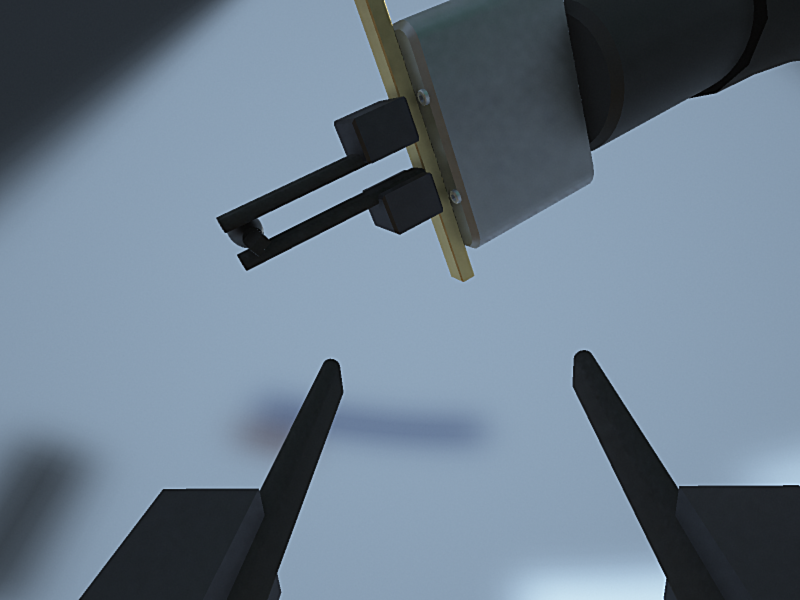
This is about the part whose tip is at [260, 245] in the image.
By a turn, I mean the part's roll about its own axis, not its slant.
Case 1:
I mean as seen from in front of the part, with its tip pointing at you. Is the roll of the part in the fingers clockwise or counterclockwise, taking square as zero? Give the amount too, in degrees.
counterclockwise, 24.1°
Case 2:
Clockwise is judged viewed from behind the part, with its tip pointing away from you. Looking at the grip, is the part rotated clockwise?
yes
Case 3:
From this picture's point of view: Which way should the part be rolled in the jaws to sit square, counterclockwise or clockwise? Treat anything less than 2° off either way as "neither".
clockwise
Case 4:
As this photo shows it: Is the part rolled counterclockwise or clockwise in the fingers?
counterclockwise
